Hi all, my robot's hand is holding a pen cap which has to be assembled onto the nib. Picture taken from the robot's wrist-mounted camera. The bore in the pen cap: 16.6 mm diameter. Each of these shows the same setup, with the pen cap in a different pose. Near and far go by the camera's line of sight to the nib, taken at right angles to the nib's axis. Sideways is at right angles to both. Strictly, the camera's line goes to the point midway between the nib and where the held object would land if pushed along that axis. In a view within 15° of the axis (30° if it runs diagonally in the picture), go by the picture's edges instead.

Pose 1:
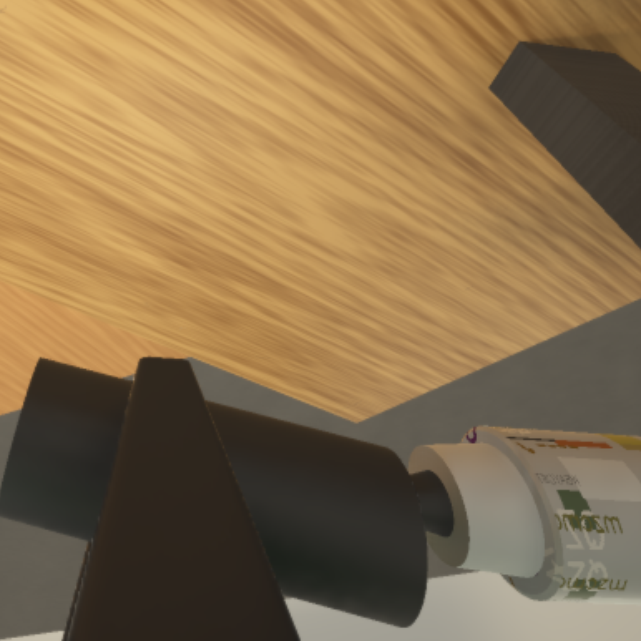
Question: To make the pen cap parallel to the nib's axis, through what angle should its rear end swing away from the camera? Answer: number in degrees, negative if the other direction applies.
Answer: -1
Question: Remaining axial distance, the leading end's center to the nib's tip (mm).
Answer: 1.7 mm

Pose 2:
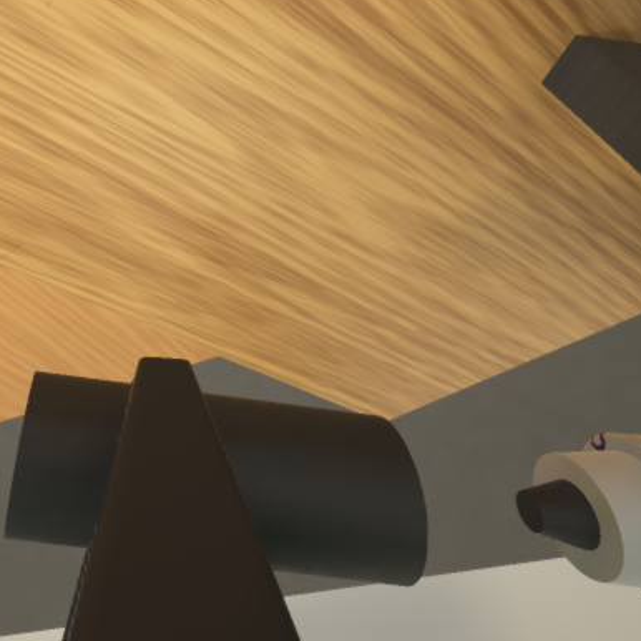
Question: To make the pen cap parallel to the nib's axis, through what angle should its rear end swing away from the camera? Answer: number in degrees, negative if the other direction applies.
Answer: -1
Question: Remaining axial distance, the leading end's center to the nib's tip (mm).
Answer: 17.8 mm

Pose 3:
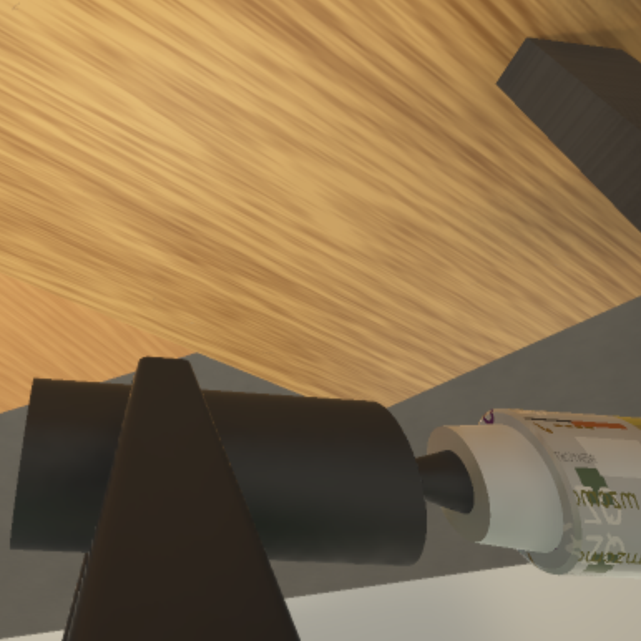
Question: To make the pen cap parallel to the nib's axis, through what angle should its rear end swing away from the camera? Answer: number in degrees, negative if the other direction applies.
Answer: 0
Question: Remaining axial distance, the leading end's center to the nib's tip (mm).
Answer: 4.4 mm

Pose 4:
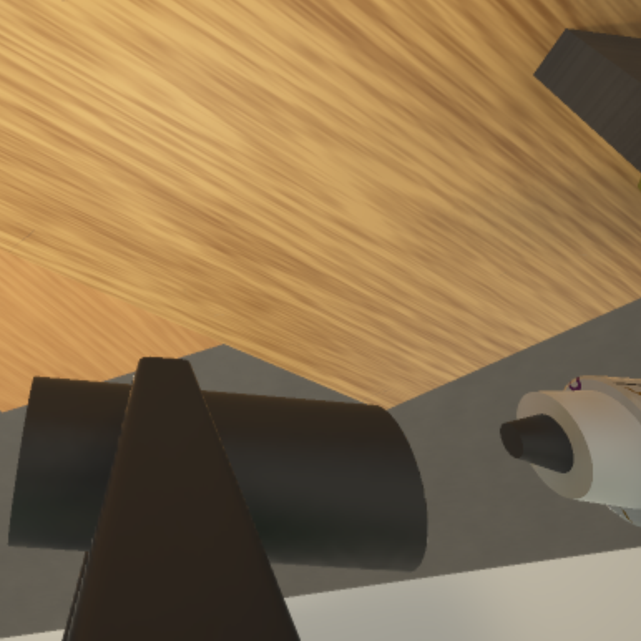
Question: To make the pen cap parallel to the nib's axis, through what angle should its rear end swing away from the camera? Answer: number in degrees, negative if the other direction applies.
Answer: -1
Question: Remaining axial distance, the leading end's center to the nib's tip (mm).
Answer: 22.3 mm

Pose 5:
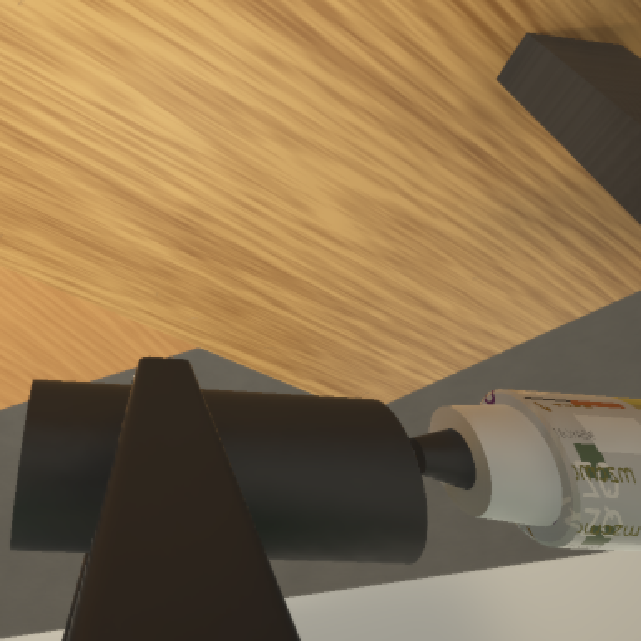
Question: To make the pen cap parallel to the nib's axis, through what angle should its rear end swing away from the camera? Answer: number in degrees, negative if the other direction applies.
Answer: -1
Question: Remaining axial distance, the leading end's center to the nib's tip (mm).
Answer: 6.0 mm

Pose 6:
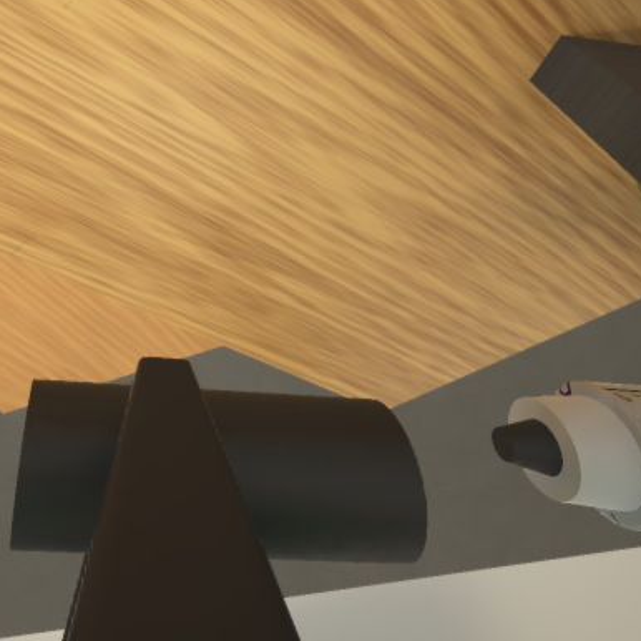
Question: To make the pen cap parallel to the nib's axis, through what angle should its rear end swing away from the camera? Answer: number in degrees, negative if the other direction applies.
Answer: -1
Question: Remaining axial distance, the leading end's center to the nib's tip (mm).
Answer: 22.9 mm

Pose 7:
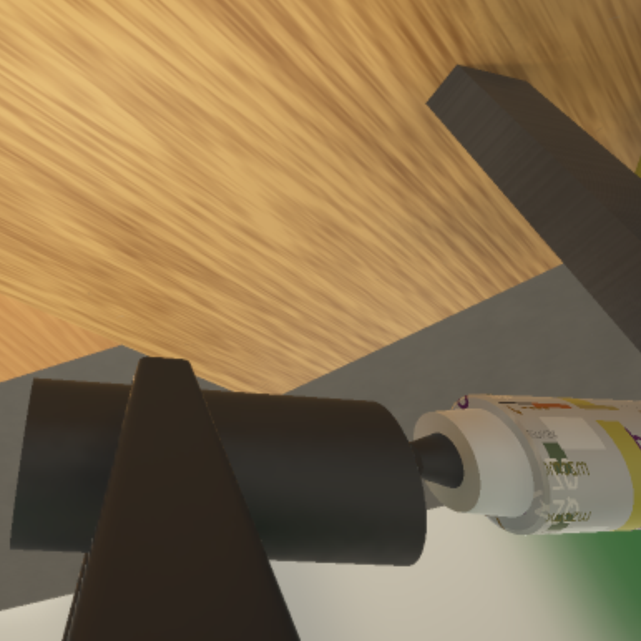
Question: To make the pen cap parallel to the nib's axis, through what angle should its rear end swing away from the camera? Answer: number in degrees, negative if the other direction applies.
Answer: -11
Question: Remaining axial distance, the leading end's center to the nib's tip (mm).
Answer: 12.3 mm

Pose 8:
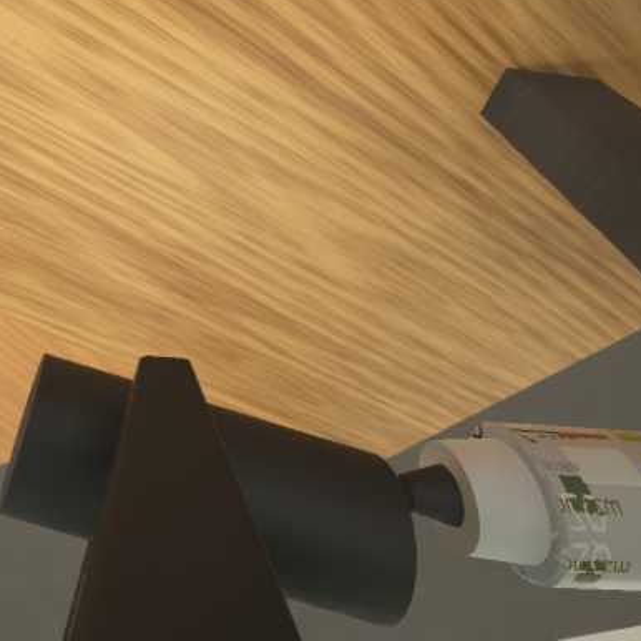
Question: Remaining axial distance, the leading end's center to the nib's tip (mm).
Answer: 6.5 mm
